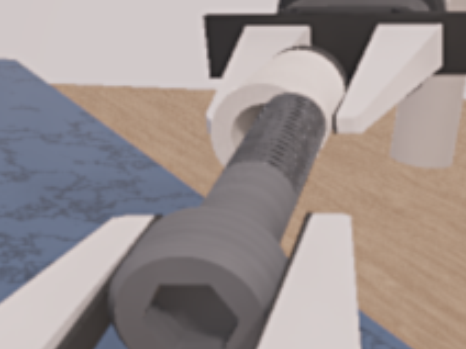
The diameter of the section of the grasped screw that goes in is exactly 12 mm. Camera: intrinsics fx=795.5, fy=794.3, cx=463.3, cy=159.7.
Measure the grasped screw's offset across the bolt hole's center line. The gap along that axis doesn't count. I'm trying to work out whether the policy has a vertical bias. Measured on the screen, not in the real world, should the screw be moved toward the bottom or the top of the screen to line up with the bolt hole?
Bottom

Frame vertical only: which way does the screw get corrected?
Toward the bottom

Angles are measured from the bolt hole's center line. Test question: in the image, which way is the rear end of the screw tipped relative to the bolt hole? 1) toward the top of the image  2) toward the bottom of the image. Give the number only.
2

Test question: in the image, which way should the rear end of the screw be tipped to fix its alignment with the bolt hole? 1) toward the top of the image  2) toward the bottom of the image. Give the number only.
1

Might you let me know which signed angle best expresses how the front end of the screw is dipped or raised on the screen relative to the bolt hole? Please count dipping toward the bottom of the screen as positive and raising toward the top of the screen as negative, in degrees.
-6°

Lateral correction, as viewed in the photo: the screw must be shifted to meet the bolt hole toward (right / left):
Left

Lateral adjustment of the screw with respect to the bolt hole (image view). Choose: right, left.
Left
